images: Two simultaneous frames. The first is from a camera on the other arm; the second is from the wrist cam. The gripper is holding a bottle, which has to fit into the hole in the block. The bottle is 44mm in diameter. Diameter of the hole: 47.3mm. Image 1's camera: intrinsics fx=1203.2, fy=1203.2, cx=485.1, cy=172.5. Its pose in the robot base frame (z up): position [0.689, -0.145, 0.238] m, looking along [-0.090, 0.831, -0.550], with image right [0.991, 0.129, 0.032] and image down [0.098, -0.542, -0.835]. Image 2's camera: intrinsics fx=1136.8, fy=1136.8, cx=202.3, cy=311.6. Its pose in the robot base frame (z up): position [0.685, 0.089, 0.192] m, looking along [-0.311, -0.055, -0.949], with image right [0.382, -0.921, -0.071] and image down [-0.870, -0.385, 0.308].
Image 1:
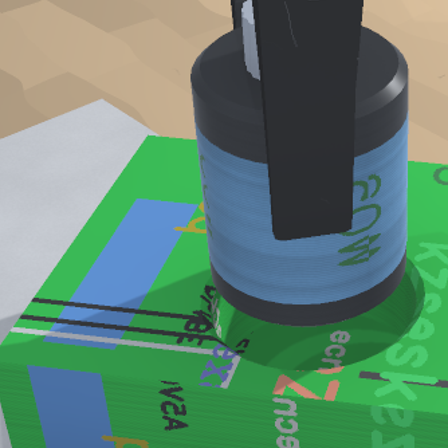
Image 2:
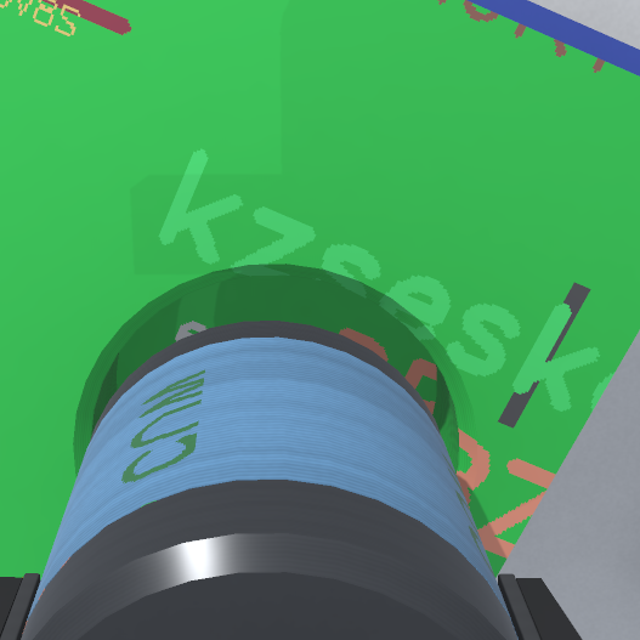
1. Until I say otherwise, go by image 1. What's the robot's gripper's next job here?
It's lined up and straight, so push it straight in.
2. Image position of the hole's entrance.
(314, 294)
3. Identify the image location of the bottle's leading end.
(309, 268)
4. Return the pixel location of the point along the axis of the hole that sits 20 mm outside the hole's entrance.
(309, 224)
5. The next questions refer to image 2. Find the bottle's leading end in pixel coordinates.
(265, 487)
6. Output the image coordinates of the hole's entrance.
(272, 458)
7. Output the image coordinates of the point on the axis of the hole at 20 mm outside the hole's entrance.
(270, 535)
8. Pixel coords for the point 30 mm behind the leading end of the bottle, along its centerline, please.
(267, 626)
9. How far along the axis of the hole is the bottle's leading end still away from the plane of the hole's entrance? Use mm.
7.2 mm
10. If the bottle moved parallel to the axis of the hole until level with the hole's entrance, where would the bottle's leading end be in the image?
(266, 461)
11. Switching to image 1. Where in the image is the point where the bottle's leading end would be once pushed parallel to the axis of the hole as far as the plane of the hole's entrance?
(311, 292)
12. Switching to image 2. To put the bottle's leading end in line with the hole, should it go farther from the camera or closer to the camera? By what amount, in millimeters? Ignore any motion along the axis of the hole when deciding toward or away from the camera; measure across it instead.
Closer, 0.5 mm
